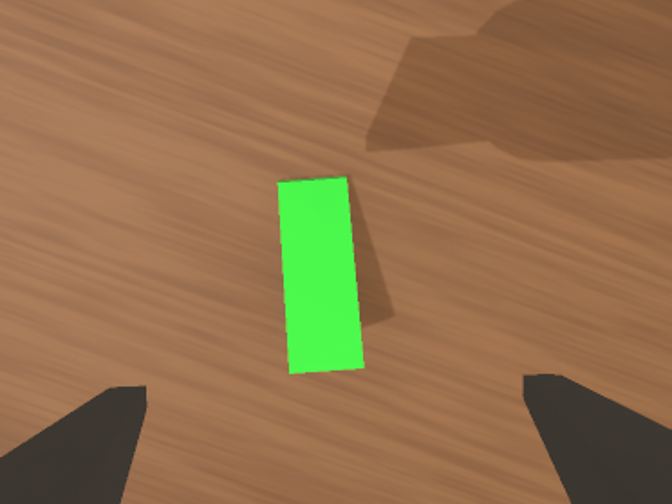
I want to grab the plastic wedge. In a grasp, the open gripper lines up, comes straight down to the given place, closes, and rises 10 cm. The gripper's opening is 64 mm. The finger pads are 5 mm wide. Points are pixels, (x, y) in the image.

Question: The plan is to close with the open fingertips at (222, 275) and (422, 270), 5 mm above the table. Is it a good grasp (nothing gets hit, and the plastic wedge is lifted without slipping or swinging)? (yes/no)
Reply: yes
